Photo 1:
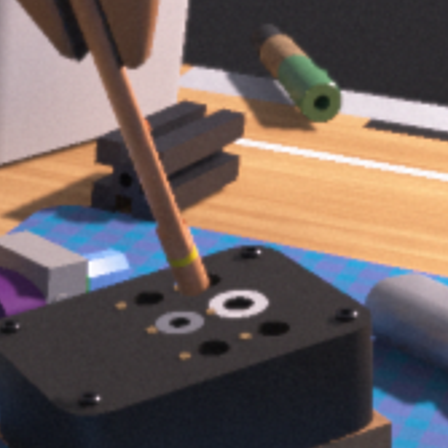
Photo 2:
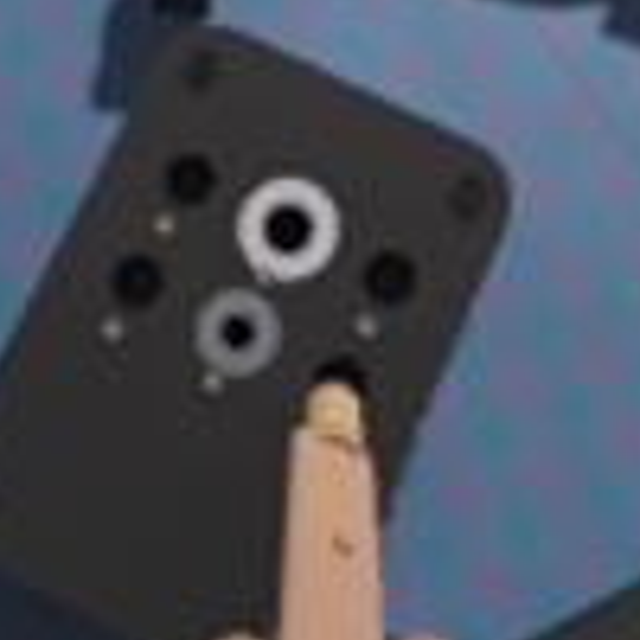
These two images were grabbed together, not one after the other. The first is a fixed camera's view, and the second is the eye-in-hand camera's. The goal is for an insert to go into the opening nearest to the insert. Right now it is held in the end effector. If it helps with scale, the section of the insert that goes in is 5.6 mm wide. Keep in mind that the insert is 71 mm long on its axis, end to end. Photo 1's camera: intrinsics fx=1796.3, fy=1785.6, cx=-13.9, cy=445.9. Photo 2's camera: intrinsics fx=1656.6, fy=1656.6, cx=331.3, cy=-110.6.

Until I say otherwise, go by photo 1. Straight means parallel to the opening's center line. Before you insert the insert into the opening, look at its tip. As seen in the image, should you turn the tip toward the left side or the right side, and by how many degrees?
The left side, 12 degrees
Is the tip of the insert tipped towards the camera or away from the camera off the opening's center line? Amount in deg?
away, 17°
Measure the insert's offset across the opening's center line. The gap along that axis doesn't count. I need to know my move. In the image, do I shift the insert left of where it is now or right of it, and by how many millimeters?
Right of it, 2.7 mm
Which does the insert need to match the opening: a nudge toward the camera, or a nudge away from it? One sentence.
It needs a nudge away from the camera.
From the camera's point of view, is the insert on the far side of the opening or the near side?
The near side
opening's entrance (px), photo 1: (213, 348)
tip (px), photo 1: (193, 286)
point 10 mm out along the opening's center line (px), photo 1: (209, 300)
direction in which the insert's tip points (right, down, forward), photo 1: [0.34, 0.63, 0.69]
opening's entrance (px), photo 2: (340, 383)
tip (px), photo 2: (332, 411)
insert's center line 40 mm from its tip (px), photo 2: (332, 582)
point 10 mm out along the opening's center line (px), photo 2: (340, 378)
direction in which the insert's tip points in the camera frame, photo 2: [0.00, -0.02, 1.00]
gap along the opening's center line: 14.3 mm
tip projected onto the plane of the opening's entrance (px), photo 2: (333, 415)
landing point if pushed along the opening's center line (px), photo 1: (198, 355)
